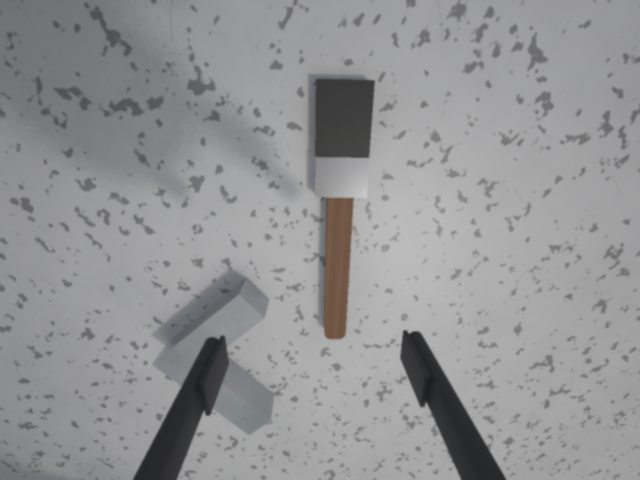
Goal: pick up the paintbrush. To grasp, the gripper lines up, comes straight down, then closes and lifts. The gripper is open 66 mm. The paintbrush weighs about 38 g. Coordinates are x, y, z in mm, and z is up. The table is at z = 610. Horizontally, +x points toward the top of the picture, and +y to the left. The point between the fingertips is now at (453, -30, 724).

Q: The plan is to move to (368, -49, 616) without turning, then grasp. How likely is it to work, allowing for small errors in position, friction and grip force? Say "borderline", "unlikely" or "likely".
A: borderline
